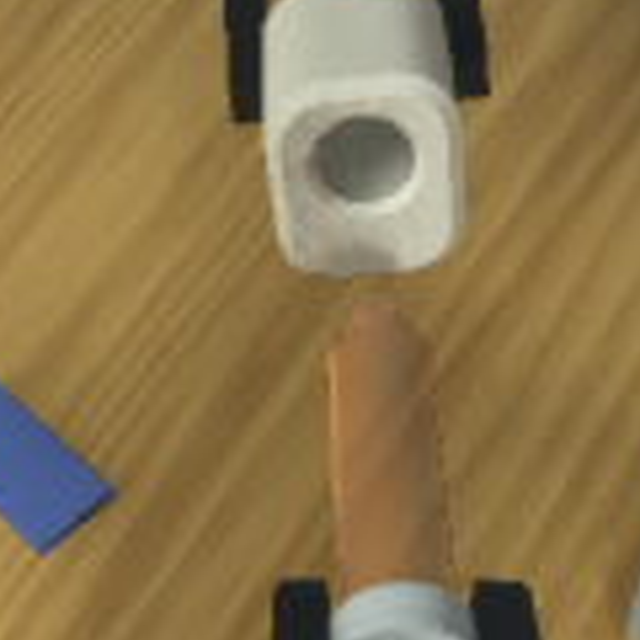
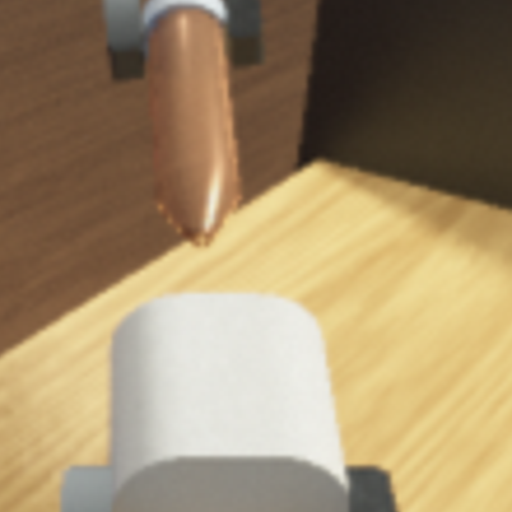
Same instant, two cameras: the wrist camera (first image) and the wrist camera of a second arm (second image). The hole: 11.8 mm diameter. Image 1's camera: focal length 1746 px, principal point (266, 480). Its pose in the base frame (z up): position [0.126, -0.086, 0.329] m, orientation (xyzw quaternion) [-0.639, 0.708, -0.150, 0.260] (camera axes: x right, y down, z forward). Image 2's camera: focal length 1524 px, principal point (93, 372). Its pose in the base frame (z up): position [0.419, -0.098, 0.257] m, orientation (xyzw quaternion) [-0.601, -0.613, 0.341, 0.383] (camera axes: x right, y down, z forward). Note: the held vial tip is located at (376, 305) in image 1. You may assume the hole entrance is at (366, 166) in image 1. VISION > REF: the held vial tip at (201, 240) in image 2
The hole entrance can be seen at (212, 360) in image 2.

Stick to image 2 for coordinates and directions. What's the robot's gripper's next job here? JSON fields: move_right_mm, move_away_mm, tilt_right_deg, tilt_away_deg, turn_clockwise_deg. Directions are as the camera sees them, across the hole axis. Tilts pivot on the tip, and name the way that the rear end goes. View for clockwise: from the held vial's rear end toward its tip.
{"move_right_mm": 0.0, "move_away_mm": -1.9, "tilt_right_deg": 0, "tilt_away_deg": 0, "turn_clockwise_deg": 0}
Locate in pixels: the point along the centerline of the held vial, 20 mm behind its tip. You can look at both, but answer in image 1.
(385, 426)
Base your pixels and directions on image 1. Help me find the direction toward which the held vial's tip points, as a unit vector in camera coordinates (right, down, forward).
[0.00, -0.67, 0.74]
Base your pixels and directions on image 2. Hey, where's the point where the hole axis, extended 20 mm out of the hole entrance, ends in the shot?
(202, 249)
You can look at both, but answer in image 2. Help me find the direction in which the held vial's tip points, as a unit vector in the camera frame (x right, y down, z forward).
[0.00, 0.67, -0.74]
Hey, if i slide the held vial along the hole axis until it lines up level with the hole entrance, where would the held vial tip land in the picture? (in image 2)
(213, 373)
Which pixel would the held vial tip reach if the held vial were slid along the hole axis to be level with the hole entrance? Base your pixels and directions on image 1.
(365, 180)
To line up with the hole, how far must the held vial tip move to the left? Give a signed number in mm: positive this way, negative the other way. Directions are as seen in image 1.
-0.2
